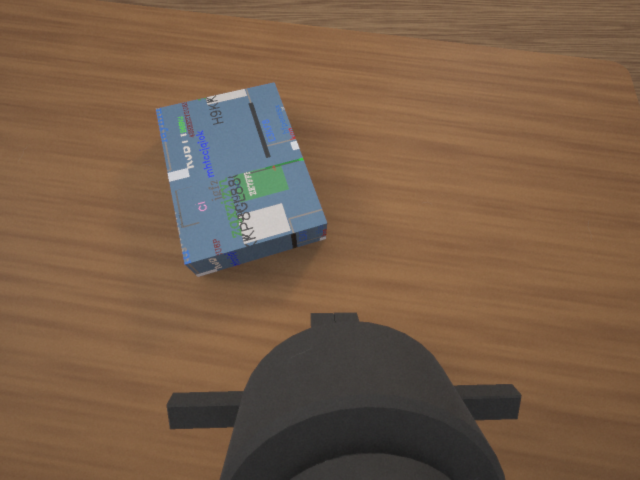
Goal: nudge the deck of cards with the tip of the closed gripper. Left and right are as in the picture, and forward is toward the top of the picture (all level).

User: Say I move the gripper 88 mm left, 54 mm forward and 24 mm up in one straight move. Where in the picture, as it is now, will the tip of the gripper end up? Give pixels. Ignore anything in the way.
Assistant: (137, 188)

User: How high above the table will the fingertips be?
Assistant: 37 mm

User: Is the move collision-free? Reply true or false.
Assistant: true
